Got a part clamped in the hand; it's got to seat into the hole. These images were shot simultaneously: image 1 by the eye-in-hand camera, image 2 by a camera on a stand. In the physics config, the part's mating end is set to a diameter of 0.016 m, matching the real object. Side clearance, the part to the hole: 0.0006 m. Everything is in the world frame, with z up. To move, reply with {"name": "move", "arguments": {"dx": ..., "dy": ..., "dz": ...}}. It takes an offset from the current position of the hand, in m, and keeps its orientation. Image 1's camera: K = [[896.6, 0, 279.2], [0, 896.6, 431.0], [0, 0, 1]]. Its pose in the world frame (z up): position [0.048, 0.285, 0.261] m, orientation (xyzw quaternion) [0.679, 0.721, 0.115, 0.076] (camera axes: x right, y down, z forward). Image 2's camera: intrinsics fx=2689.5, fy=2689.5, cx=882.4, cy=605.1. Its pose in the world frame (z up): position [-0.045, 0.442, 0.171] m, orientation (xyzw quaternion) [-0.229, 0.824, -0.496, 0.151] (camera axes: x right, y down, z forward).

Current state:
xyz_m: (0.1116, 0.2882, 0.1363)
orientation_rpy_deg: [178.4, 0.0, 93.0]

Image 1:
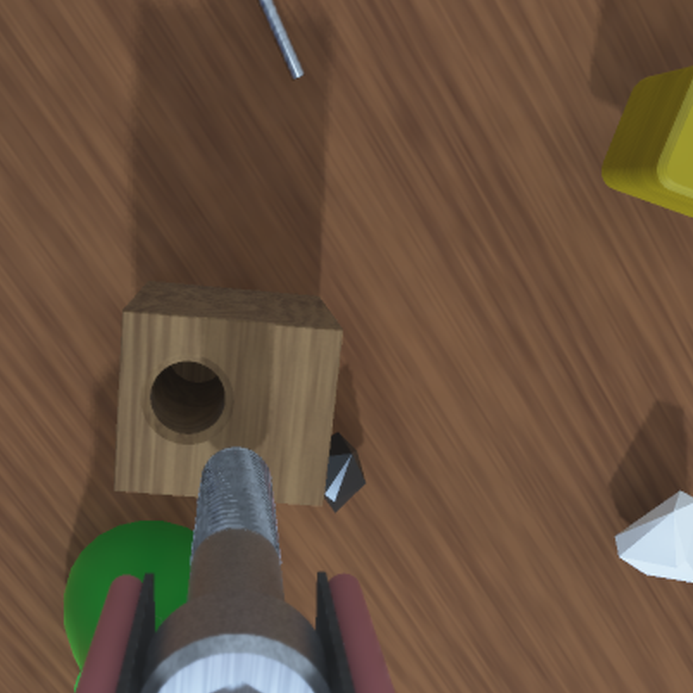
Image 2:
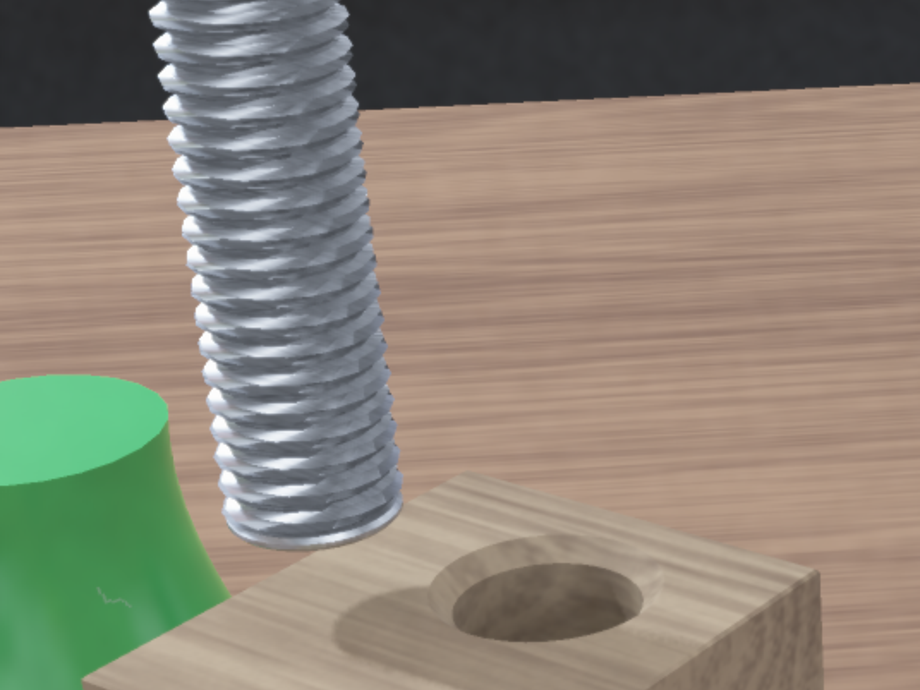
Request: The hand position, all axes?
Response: (0.1116, 0.2882, 0.1363)

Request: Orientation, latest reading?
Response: [178.4, 0.0, 93.0]

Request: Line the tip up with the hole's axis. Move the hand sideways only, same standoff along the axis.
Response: {"name": "move", "arguments": {"dx": -0.0155, "dy": -0.0119, "dz": 0.0000}}
